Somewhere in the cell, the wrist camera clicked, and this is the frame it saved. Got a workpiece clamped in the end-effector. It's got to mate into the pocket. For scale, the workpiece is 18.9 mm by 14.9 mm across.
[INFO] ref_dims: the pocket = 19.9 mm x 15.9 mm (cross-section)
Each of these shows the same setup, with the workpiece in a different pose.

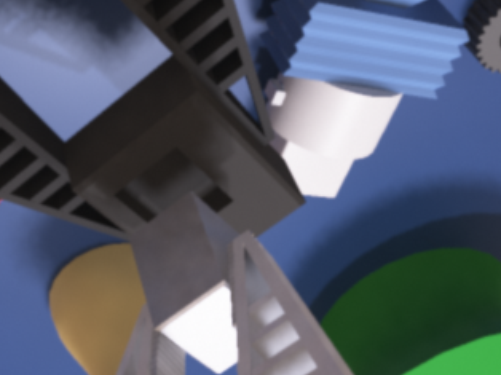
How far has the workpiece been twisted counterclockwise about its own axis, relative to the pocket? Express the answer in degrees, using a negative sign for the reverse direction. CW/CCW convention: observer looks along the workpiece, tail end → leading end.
0.0

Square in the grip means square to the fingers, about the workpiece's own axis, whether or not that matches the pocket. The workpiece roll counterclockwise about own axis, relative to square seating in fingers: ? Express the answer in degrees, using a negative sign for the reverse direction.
0.0

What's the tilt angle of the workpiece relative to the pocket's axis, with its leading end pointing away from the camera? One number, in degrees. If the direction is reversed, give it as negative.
0.0

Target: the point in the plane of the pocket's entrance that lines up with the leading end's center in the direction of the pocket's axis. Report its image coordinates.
[175, 198]

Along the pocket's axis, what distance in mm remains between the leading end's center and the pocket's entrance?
11.9 mm

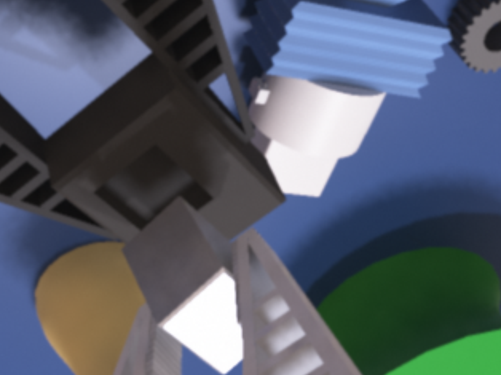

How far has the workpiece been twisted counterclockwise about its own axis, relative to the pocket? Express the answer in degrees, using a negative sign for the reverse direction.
0.2

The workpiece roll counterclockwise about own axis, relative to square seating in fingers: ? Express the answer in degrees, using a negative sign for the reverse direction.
0.2

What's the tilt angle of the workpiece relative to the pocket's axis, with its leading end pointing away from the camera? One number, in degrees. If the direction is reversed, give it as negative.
6.6

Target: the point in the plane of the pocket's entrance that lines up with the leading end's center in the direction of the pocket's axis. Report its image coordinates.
[165, 202]

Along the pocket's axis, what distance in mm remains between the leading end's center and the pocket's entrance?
13.4 mm

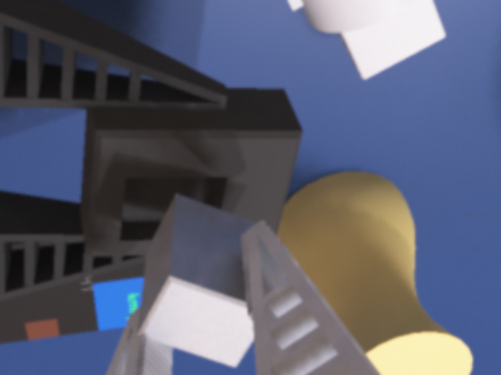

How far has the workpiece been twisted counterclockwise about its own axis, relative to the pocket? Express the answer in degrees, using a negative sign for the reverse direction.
-15.8

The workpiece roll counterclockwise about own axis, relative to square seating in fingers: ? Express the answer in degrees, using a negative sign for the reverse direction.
28.5

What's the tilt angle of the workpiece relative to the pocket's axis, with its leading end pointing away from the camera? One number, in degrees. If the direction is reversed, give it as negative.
5.9

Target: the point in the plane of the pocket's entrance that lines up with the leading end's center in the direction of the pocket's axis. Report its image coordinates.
[198, 208]

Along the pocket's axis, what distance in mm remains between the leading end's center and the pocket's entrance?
8.7 mm

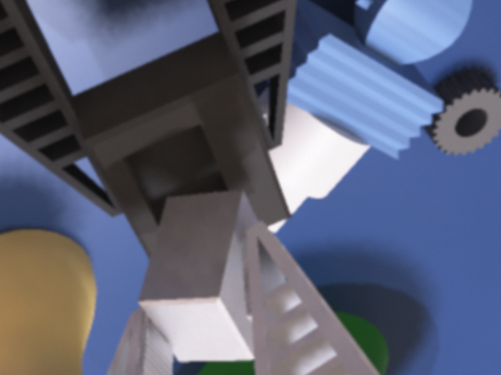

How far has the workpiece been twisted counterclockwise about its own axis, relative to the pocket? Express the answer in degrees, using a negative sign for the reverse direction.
2.5

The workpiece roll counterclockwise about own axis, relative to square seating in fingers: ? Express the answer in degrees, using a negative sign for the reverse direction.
-17.2

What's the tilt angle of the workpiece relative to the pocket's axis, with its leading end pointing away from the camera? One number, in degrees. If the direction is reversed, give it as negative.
-3.1

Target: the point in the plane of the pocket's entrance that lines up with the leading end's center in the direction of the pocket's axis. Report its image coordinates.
[207, 185]

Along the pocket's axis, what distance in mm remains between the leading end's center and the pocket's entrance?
11.6 mm

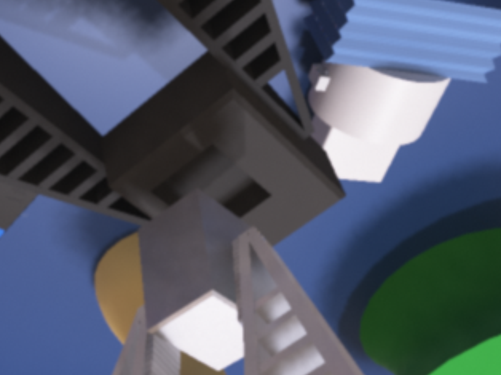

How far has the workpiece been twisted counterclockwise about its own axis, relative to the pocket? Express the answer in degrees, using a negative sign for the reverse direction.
2.8

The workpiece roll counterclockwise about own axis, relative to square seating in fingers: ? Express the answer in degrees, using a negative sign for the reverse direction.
5.7

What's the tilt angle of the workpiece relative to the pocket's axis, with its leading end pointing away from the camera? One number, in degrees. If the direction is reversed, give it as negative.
-2.6

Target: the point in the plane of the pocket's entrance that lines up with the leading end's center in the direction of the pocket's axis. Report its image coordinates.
[189, 192]

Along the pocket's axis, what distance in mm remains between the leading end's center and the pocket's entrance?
10.7 mm
